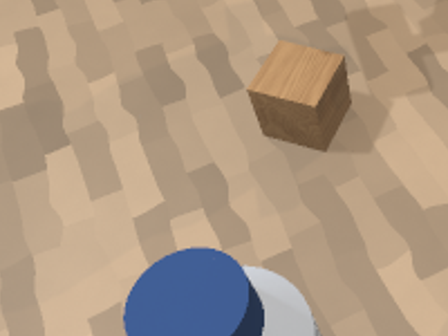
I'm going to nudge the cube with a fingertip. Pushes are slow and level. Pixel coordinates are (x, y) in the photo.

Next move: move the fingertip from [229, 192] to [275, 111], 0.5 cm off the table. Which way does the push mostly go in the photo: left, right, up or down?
up

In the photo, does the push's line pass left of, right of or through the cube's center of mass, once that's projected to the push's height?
Left of it

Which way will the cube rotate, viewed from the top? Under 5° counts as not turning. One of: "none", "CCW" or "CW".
CW
